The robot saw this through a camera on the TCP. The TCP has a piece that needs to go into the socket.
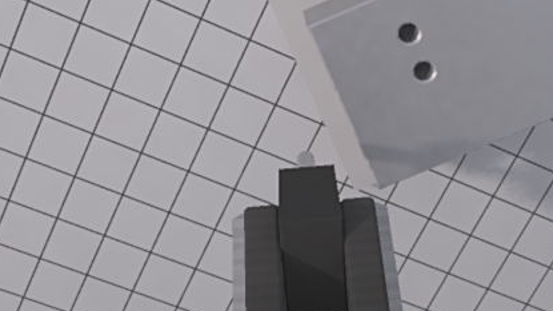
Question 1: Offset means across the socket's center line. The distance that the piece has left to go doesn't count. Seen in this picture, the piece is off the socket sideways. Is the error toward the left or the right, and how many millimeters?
Toward the left, 26.6 mm
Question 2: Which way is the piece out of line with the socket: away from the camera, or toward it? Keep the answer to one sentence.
It is out of line away from the camera.
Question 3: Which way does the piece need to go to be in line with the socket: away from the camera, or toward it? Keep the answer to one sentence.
It needs to go toward the camera.
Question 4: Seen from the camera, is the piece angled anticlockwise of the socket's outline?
No
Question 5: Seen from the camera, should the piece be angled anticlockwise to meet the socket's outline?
Yes
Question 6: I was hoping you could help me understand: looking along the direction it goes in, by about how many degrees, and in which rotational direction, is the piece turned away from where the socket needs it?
19.0° clockwise
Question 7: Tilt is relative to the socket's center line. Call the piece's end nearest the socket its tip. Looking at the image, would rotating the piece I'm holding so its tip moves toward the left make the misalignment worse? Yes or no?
No
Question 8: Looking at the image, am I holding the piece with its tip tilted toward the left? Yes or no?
No
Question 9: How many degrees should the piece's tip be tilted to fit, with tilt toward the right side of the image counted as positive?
-1.7°
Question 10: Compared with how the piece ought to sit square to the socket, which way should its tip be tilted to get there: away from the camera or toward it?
Away from the camera
